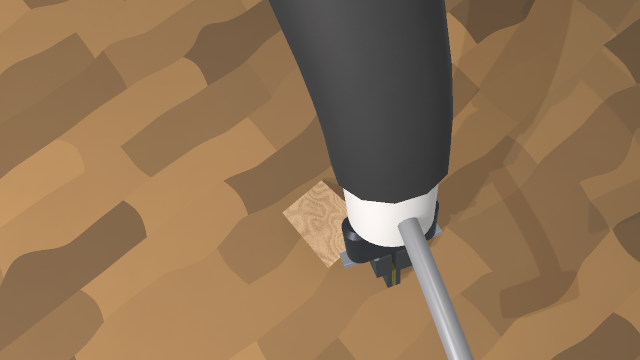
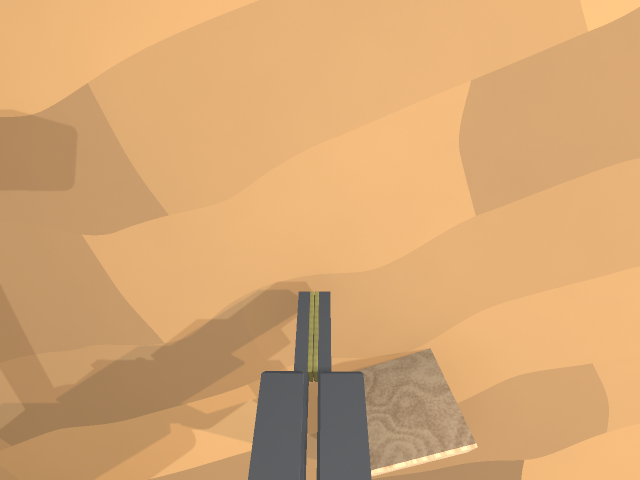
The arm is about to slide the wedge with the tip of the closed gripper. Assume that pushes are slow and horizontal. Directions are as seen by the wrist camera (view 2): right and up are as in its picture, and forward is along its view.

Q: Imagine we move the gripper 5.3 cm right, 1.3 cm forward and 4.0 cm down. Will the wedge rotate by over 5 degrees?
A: Yes
